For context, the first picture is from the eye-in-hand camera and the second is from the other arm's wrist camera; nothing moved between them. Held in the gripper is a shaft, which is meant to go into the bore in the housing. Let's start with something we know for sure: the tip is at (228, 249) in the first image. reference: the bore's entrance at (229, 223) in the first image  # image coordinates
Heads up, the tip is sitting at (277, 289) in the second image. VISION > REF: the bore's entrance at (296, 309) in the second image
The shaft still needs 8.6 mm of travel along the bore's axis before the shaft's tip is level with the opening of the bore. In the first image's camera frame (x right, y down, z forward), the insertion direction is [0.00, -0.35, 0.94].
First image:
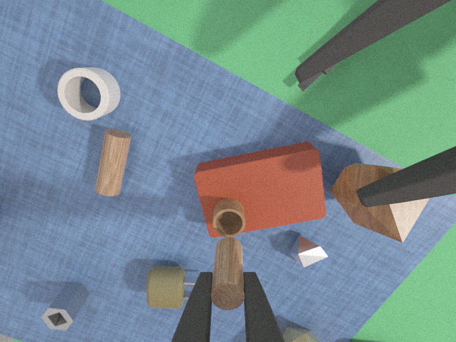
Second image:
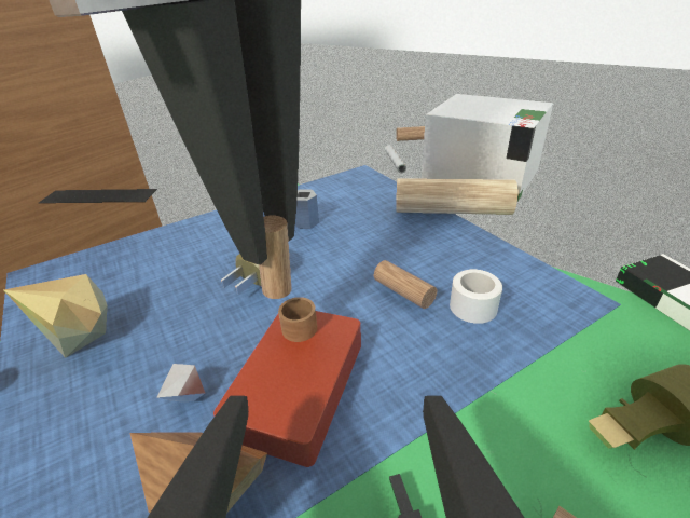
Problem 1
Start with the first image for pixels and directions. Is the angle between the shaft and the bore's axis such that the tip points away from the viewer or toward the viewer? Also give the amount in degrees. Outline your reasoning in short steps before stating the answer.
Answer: Tip at (228, 249)
30 mm back along its center line: (227, 283)
If it were straight, that would be at (229, 287)
The difference has a component of 3.5 px toward the viewer
At about 1.75 px/mm, that's 3.5 / 1.75 = 2.0 mm
Its rear end leans asin(2.0 / 30) = 4° that way, so its tip points away from the viewer
=> Away, 4°

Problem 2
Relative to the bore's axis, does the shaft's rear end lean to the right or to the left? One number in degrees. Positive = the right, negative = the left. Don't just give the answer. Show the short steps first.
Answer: Tip at (228, 249)
30 mm back along its center line: (227, 283)
If it were straight, that would be at (229, 287)
The difference has a component of 1.1 px to the left
At about 2.17 px/mm, that's 1.1 / 2.17 = 0.5 mm
Its rear end leans asin(0.5 / 30) = 1° that way, so its tip points to the right
=> -1

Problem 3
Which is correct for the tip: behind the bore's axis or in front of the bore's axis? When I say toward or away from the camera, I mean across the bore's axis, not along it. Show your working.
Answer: The first image: tip at (228, 249), bore at (229, 223)
The second image: tip at (277, 289), bore at (296, 309)
Let g be the gap along the axis, d the offset away from the first image's camera, and s the offset to the right in the first image
s ≈ -0.2 mm
In the first image it looks 14.0 mm out along the axis: 0.5 g + 0.87 d = 14.0
In the second image it looks 11.4 mm out along the axis: 0.75 g + 0.43 d - 0.5 s = 11.4
Solving: g = 8.7 mm, d = 11.1 mm
=> Behind
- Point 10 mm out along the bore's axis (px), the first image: (229, 232)
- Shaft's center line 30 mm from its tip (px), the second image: (272, 239)
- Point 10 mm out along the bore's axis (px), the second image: (294, 293)
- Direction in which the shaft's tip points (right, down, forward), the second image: [-0.01, 0.81, 0.59]
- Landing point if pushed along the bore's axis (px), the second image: (279, 302)
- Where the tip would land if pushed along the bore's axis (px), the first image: (228, 240)
